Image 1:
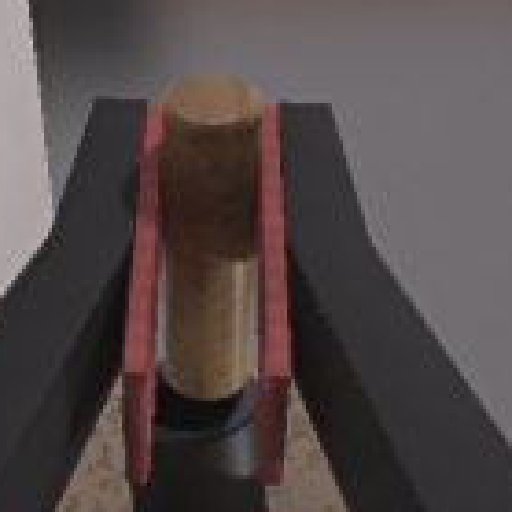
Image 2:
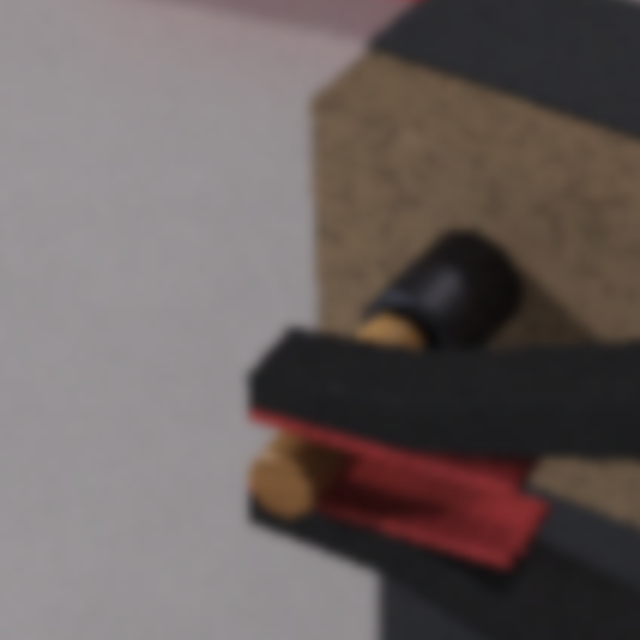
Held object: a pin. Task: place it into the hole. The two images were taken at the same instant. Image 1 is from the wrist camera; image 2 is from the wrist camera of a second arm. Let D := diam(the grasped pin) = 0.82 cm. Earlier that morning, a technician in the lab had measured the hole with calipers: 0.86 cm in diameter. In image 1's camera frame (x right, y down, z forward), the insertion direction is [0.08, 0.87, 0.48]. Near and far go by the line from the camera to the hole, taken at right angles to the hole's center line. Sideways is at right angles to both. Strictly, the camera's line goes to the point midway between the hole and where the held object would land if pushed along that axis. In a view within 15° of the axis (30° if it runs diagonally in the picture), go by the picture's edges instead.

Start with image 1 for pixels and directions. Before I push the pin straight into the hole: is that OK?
Not yet. Swing the pin's rear end 4° left and 9° to the far side, pivoting on its leading end. Shift the pin 2 mm left. Then guide it straight in.
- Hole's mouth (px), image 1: (189, 395)
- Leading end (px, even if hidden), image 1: (206, 370)
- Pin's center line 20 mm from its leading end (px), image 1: (209, 208)
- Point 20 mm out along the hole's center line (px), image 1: (173, 219)
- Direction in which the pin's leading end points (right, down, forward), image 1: [-0.01, 0.80, 0.61]
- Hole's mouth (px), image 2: (408, 344)
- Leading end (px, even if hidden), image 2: (394, 345)
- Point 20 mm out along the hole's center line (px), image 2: (316, 435)
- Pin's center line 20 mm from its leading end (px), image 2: (323, 433)
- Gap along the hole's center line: 3 mm
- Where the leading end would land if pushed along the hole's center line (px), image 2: (408, 332)
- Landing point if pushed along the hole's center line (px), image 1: (208, 395)
